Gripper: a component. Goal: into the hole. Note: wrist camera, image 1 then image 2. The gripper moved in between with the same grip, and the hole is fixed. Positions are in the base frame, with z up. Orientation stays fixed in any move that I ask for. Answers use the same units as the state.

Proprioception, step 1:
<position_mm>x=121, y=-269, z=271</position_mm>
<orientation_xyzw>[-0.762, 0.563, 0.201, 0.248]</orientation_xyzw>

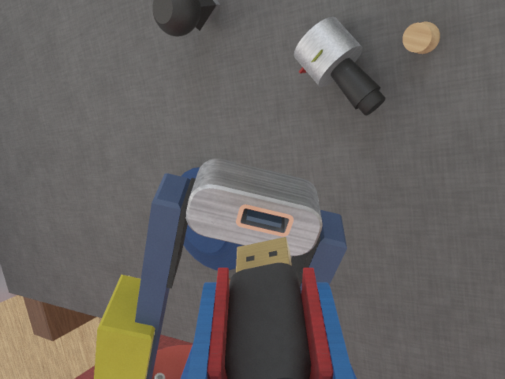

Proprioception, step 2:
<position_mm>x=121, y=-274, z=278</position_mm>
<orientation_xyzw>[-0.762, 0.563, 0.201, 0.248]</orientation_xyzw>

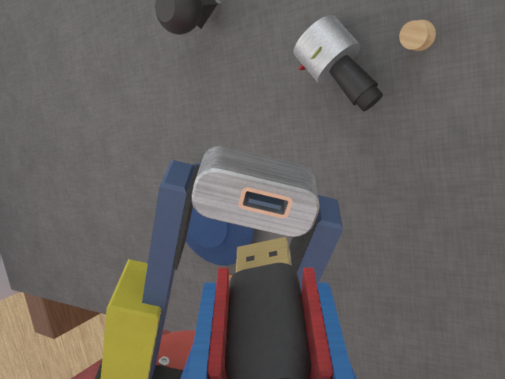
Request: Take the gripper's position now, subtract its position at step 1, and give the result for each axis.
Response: x=0, y=-5, z=7
